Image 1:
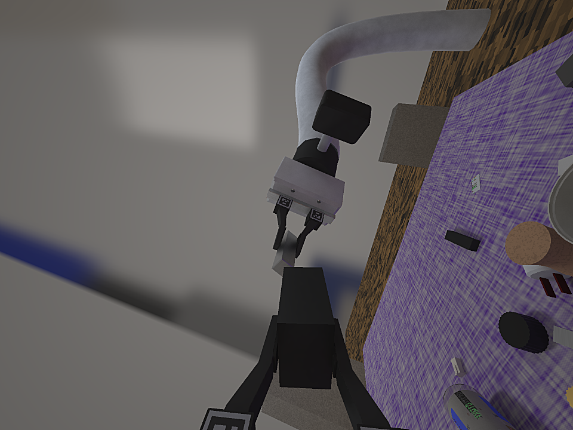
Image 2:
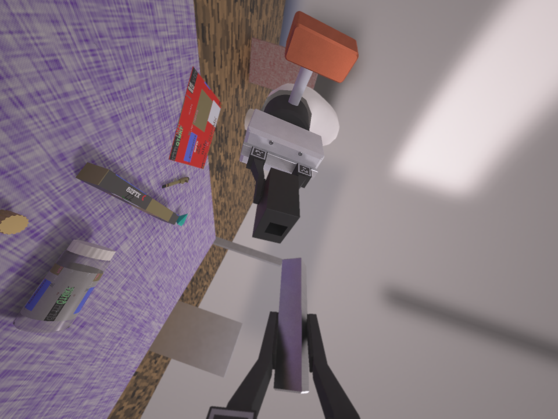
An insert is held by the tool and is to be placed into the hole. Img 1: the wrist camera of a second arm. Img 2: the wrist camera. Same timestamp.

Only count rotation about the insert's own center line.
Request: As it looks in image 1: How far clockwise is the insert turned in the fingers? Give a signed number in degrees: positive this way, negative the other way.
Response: +17
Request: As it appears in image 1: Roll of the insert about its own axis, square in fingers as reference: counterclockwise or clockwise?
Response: clockwise
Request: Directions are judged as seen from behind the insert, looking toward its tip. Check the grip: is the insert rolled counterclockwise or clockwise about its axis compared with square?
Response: counterclockwise
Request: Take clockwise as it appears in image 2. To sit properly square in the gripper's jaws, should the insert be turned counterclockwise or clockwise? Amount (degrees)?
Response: 17 degrees clockwise
